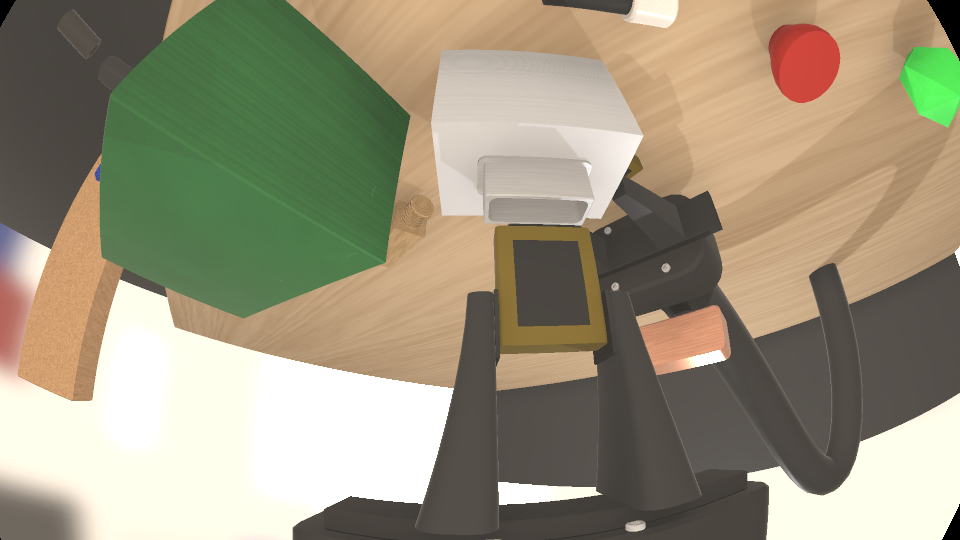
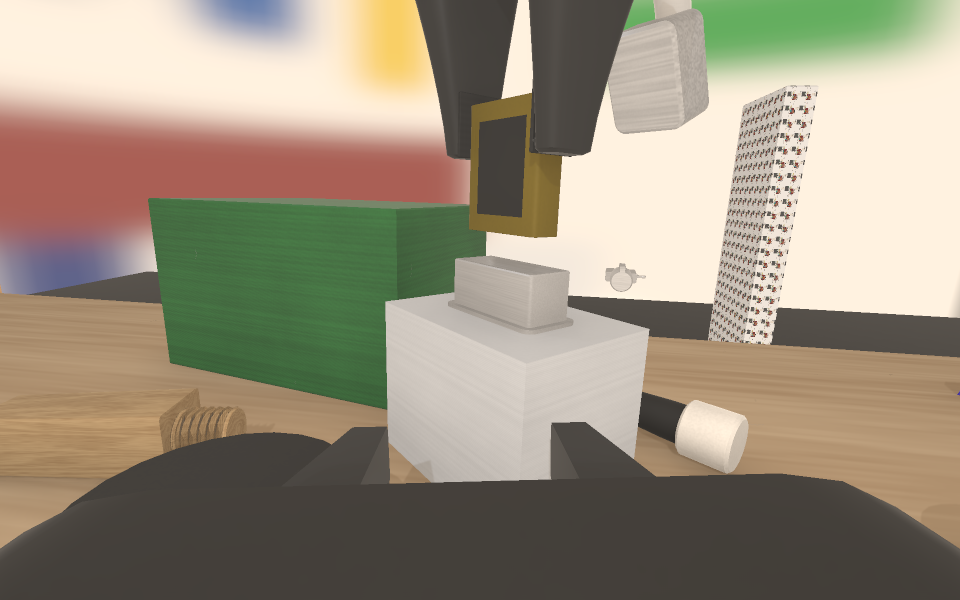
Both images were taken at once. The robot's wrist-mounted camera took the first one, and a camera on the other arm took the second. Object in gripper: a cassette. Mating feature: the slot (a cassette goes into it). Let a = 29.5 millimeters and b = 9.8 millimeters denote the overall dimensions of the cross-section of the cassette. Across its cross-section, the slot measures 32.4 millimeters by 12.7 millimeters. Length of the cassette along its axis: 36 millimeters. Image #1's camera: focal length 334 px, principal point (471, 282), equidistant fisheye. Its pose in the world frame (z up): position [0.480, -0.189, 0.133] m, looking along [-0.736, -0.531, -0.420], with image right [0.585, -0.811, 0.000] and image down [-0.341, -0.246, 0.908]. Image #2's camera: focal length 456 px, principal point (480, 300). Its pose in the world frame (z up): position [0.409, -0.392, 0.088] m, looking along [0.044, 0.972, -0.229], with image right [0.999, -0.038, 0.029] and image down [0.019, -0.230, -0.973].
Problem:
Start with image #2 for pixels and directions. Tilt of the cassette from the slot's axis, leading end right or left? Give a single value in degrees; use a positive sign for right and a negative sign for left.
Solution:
0
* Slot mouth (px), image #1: (538, 211)
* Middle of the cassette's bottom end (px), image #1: (541, 235)
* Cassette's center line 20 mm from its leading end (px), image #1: (547, 294)
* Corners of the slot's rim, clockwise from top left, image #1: (489, 197), (590, 201), (579, 223), (487, 221)
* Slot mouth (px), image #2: (508, 264)
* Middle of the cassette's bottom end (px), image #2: (510, 232)
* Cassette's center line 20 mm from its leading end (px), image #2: (513, 161)
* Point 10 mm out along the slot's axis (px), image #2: (510, 230)
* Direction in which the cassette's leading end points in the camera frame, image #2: [-0.03, 0.97, 0.23]
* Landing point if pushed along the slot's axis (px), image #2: (508, 264)
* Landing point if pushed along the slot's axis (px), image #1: (538, 211)
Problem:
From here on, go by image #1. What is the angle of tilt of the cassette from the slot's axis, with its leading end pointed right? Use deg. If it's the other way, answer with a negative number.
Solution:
0
